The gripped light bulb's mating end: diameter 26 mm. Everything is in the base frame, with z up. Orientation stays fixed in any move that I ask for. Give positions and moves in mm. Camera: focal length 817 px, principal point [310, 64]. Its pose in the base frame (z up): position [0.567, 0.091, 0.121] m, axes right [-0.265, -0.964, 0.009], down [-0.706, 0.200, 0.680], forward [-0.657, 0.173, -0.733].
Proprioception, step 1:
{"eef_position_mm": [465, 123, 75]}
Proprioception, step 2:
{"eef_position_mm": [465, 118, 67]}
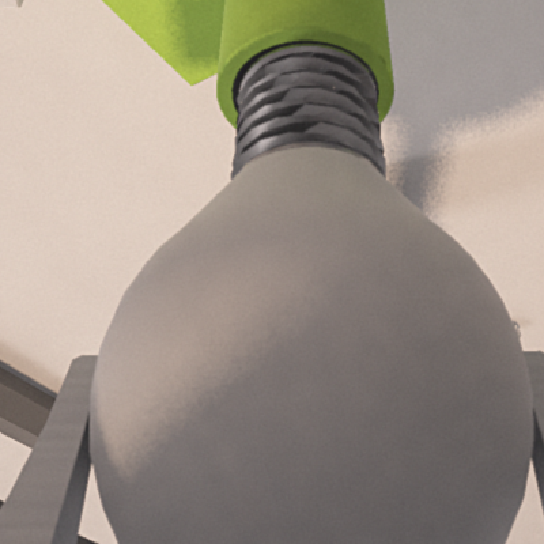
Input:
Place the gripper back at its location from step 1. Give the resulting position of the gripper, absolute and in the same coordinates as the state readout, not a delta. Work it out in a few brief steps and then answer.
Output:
Now at [465, 118, 67]
Move by [0, 5, 8]
x: 465 + 0 = 465
y: 118 + 5 = 123
z: 67 + 8 = 75
Answer: [465, 123, 75]

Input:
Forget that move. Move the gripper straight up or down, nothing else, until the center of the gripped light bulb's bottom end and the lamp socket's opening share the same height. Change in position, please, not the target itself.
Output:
[0, 0, -1]
